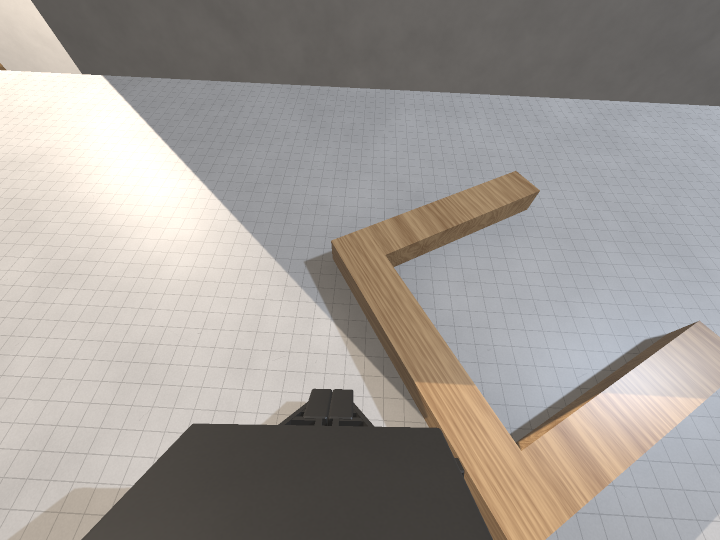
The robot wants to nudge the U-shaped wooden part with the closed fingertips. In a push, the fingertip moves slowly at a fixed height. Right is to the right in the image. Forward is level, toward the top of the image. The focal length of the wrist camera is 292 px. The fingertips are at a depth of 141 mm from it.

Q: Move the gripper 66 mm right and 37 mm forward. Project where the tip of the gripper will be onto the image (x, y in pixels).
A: (455, 326)

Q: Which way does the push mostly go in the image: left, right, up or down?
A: right

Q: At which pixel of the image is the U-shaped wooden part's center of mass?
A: (486, 314)

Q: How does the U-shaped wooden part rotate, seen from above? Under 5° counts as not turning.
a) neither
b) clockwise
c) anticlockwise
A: a

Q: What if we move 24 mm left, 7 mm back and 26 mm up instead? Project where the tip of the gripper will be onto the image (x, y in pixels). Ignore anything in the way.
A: (267, 401)

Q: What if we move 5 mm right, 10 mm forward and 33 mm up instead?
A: (341, 354)

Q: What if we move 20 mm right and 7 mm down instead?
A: (372, 399)

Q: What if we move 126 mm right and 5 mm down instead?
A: (582, 398)
